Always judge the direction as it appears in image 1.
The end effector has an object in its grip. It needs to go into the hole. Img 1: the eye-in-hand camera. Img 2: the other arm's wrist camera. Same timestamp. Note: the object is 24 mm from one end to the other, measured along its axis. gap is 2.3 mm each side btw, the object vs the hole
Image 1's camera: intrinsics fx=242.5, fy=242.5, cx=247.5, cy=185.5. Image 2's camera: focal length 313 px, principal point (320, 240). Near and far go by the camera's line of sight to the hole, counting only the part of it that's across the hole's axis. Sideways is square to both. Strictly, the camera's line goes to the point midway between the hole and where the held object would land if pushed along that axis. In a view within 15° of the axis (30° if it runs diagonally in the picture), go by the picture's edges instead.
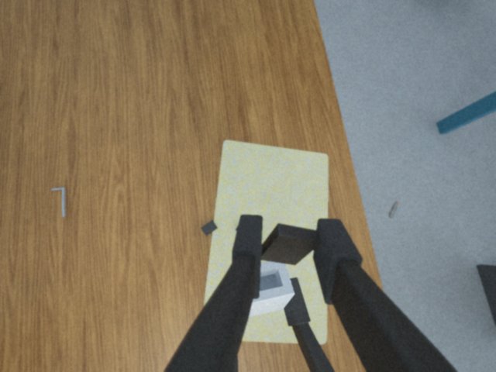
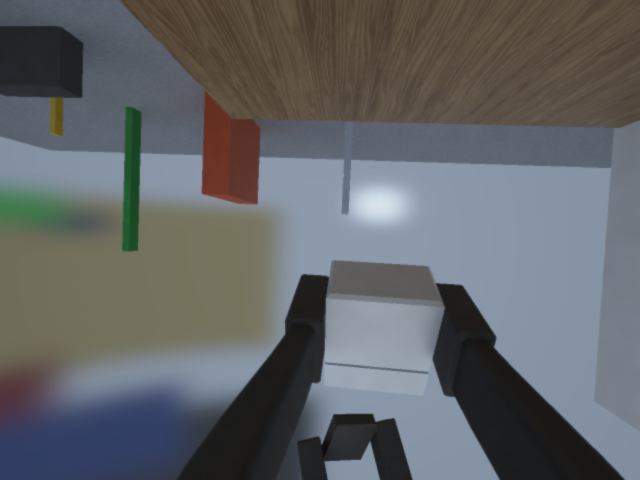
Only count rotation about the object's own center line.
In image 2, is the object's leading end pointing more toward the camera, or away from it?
Toward
